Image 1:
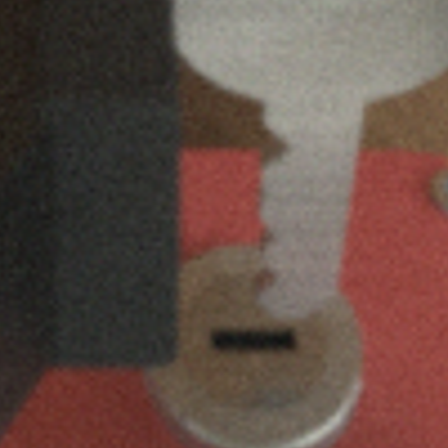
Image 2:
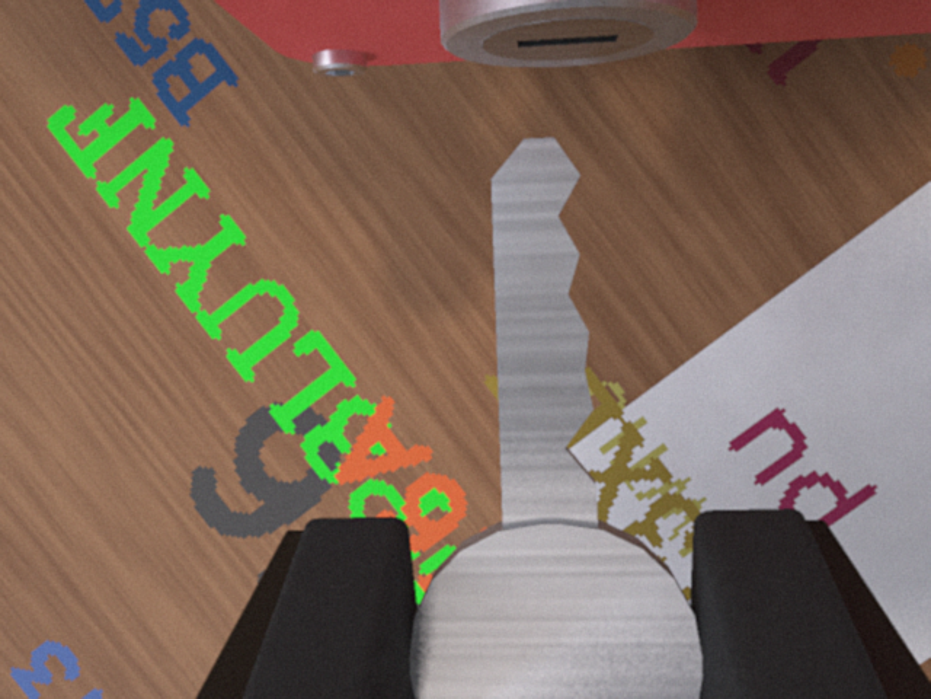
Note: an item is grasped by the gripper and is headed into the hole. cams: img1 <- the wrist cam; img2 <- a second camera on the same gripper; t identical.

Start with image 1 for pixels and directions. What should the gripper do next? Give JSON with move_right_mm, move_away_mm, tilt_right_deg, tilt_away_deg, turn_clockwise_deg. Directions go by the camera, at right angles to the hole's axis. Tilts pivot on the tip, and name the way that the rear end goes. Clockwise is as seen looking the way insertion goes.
{"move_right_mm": -2.7, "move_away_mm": 0.9, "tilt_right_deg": 0, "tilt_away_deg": 0, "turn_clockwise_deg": 0}
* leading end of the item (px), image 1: (287, 307)
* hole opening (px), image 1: (253, 340)
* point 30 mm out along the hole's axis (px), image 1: (272, 141)
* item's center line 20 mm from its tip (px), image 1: (304, 171)
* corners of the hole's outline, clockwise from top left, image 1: (210, 328), (295, 328), (297, 352), (211, 352)
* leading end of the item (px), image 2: (539, 140)
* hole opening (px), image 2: (567, 40)
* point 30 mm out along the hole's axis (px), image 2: (579, 412)
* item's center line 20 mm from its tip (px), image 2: (546, 390)
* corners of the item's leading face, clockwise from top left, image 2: (524, 138), (553, 137), (553, 141), (524, 142)
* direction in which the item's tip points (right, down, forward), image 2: [-0.04, -1.00, -0.09]
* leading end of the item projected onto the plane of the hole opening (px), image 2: (535, 38)
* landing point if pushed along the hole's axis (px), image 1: (282, 354)
